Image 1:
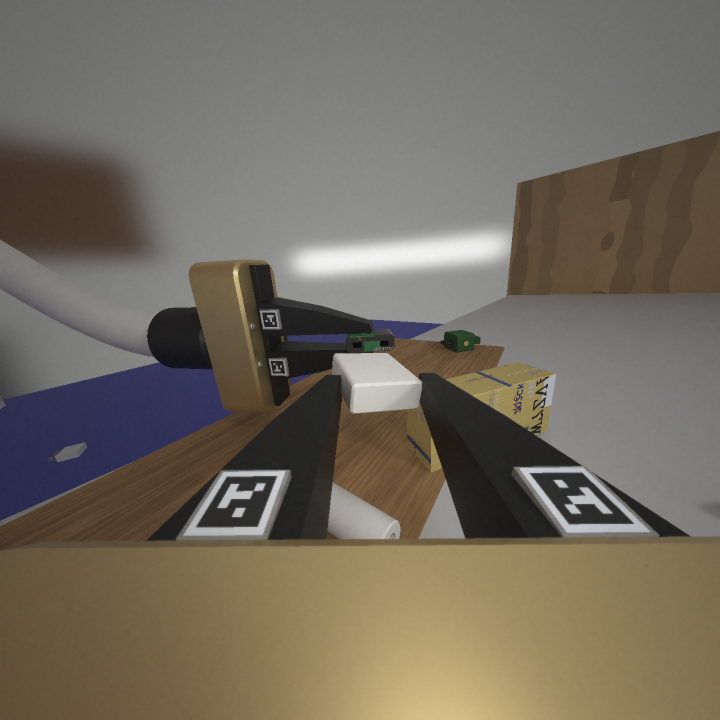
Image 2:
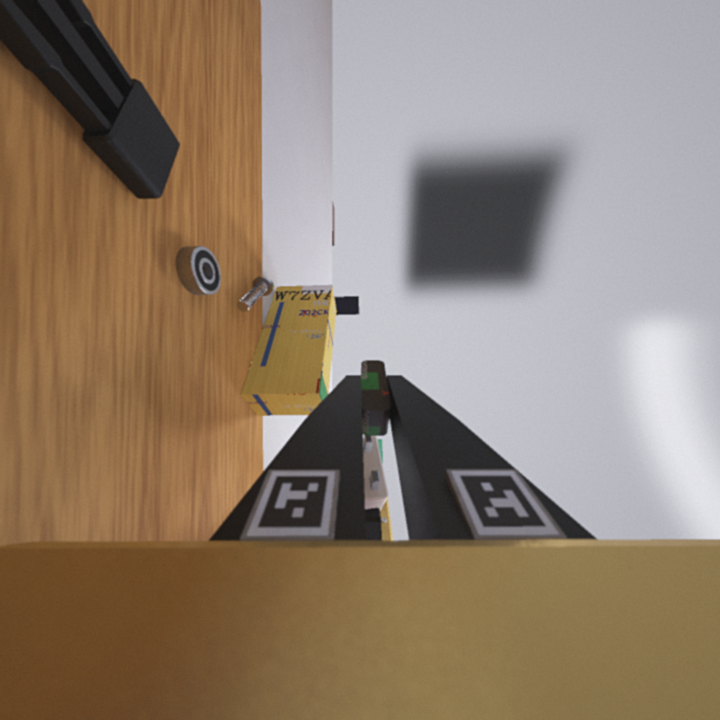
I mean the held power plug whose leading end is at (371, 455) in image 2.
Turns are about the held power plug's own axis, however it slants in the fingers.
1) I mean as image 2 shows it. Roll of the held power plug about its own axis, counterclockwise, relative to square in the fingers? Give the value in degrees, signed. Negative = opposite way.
7
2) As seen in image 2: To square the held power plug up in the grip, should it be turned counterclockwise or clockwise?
Clockwise
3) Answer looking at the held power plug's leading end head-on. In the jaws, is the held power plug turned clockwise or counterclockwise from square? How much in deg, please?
Counterclockwise, 7°
